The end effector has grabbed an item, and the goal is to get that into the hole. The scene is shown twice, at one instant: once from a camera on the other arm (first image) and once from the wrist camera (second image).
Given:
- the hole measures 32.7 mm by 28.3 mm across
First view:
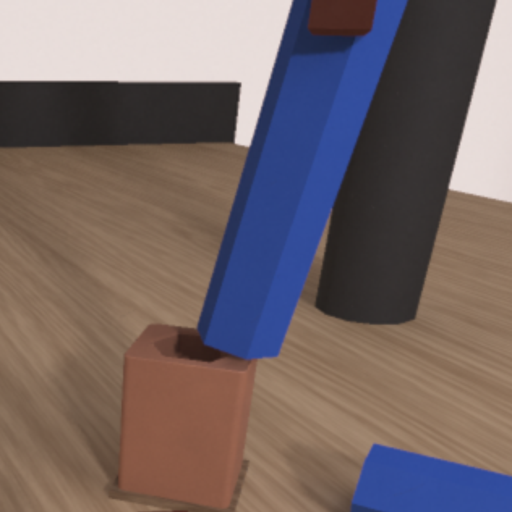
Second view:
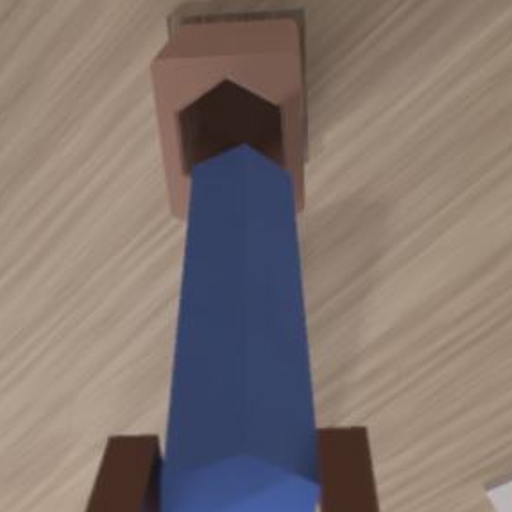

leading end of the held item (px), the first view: x=236, y=342
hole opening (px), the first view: x=194, y=345
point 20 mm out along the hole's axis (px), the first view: x=199, y=293
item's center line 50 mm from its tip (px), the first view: x=281, y=203
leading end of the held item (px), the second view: x=240, y=197
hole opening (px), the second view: x=231, y=140
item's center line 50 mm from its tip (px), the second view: x=240, y=302
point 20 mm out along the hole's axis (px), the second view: x=226, y=162
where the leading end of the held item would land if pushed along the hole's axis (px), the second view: x=241, y=193
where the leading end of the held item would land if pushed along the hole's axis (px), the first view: x=235, y=349
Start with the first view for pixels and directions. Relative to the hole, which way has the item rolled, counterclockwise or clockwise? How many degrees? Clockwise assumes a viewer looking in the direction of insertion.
clockwise, 9°
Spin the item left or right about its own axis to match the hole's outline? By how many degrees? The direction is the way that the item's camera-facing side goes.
right, 9°
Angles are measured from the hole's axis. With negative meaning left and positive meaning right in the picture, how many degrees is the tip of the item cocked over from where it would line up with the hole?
-10°
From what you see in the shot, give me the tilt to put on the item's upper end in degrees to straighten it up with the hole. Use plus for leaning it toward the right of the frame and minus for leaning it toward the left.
-10°
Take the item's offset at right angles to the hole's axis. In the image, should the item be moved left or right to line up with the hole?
Left
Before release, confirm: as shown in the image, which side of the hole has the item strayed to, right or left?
Right
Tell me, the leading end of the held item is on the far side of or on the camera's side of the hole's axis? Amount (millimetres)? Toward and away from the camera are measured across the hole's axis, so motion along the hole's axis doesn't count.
camera's side, 0.5 mm
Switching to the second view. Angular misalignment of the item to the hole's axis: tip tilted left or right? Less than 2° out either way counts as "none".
left
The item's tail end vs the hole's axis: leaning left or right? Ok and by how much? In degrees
right, 4°
